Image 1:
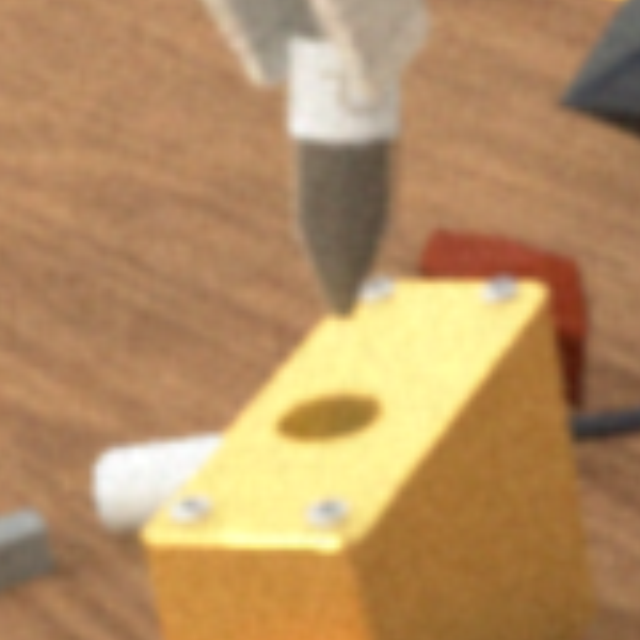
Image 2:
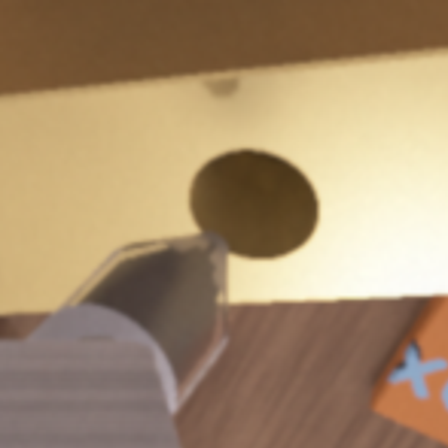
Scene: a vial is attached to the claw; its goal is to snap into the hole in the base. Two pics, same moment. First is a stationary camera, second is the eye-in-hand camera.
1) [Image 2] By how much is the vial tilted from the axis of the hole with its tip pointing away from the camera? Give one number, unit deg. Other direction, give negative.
0
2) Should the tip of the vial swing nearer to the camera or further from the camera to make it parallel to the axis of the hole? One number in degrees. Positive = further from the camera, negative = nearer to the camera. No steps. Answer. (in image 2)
0
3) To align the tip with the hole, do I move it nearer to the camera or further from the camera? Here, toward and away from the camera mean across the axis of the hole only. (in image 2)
Further
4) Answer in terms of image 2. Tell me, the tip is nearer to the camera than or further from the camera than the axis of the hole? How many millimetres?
Nearer, 2.7 mm
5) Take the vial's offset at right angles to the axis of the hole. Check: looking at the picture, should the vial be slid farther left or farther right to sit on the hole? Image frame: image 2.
Farther right
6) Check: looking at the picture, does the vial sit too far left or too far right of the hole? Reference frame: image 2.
Too far left
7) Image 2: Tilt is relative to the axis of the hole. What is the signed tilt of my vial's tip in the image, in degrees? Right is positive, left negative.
14°
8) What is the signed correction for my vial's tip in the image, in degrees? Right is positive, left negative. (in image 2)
-14°
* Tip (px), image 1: (342, 317)
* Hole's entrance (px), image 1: (330, 417)
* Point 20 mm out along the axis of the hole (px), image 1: (303, 278)
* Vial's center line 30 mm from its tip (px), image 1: (344, 87)
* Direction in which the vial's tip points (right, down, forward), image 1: [-0.03, 0.97, 0.25]
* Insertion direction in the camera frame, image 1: [0.13, 0.90, 0.41]
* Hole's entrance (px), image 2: (253, 205)
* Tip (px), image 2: (212, 246)
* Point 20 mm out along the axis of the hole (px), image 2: (225, 312)
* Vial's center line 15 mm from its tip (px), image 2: (149, 320)
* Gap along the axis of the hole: 13.7 mm
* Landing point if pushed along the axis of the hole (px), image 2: (232, 178)
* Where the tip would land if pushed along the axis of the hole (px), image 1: (360, 412)
